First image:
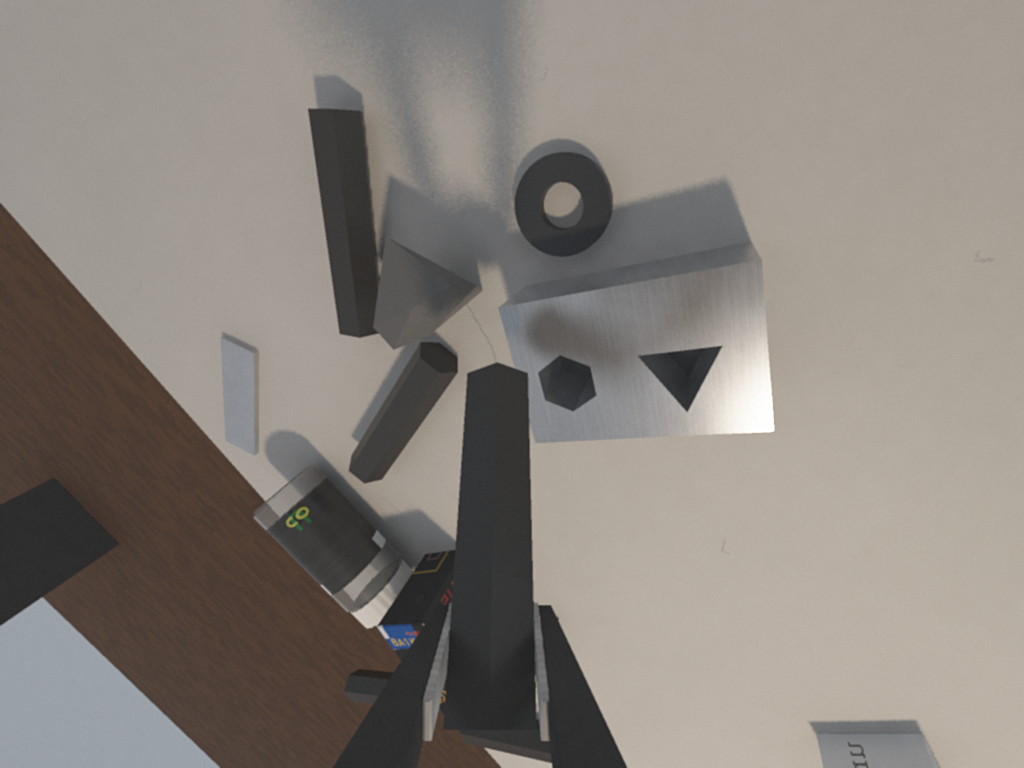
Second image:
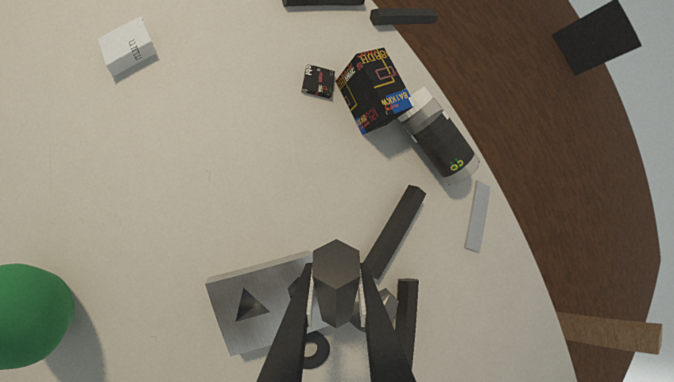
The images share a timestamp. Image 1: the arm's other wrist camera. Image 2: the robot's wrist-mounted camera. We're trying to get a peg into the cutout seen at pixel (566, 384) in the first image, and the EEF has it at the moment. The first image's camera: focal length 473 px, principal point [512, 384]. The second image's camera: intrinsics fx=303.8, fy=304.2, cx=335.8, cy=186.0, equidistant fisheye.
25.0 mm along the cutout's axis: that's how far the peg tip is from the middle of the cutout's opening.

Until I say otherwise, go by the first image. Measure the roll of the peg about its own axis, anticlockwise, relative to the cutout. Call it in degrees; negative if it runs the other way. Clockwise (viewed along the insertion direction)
-20
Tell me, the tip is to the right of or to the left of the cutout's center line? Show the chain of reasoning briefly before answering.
Tip at [498, 383], cutout at [566, 384]
Gap along the axis ≈ 25.0 mm
Pushed straight in, it lands at [524, 352]
Its miss has a component of 43.9 px to the left
Scale that way ≈ 2.87 px/mm
Offset = 43.9 / 2.87 = 15.3 mm
Answer: Left
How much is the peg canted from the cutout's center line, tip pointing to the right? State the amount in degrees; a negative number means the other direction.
-17
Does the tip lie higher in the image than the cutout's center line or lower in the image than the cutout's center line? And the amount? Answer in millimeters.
9.6 mm higher
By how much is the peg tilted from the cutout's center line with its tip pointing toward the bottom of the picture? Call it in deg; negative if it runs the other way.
-28
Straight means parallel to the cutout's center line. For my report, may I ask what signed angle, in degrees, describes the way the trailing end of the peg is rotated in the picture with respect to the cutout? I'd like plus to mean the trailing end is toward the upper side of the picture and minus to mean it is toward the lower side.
-28°
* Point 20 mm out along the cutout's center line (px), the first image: [551, 411]
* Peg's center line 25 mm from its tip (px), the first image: [496, 460]
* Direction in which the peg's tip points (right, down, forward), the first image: [0.00, -0.82, 0.58]
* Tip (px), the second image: [336, 312]
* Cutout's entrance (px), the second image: [302, 291]
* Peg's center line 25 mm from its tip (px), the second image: [336, 302]
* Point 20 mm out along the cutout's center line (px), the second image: [309, 297]
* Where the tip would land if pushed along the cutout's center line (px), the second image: [324, 303]
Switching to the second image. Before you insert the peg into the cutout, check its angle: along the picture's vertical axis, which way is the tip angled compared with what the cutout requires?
Down
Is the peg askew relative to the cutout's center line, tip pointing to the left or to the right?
Right
